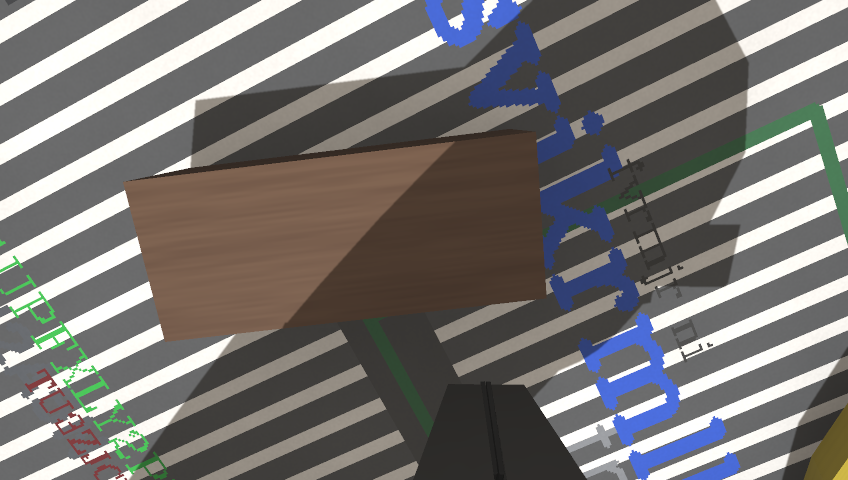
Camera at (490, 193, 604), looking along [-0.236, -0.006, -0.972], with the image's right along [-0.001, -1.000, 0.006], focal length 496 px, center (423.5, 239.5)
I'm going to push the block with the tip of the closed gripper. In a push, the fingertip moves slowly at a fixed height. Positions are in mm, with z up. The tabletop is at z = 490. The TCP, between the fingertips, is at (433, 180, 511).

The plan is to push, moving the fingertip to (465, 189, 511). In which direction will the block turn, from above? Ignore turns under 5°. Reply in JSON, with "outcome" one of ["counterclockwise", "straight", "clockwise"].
{"outcome": "counterclockwise"}
